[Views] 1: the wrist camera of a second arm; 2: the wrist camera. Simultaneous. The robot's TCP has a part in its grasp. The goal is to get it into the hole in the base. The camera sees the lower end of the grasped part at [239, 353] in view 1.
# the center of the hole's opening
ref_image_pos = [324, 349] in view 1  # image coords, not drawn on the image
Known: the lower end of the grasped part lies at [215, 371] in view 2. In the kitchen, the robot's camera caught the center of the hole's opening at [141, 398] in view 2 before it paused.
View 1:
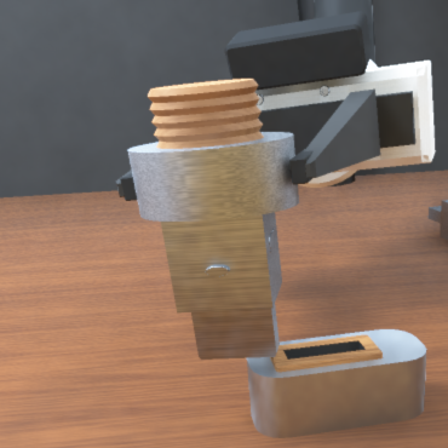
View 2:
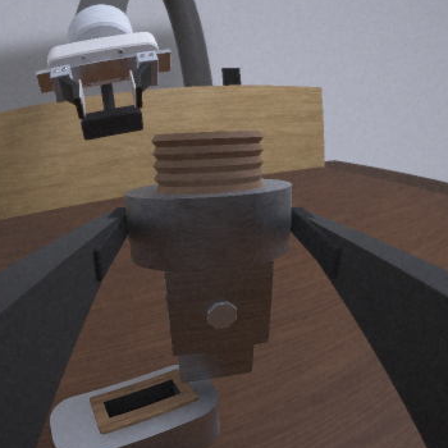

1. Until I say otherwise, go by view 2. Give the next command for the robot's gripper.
Tilt the part's top 3° left, pivoting on its bottom. Roll it 18° counterclockwise, as seen from its top. Move the part 33.0 mm left and 7.7 mm closer to the camera. Then slide it straight in.
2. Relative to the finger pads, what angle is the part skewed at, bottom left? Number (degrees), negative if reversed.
-3
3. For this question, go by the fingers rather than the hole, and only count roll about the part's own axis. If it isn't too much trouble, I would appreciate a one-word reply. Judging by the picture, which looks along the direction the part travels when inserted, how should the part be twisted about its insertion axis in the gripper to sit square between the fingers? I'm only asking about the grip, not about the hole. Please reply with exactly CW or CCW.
CW
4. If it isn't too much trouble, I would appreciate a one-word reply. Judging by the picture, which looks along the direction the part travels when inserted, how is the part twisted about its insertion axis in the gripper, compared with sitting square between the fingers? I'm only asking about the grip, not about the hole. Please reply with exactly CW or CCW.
CCW
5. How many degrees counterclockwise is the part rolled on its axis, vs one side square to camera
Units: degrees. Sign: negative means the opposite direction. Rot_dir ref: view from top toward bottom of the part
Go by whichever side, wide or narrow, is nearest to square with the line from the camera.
+11
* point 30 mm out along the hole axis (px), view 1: [322, 278]
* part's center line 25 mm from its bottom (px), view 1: [231, 294]
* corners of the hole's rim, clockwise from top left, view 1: [282, 350], [358, 340], [366, 349], [287, 359]
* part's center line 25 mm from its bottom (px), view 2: [214, 326]
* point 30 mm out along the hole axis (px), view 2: [127, 346]
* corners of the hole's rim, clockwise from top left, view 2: [103, 402], [171, 379], [181, 393], [109, 418]
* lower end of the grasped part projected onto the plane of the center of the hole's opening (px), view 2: [215, 374]
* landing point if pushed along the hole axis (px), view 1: [240, 357]
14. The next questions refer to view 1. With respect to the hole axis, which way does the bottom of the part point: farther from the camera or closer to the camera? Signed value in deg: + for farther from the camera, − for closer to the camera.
+1
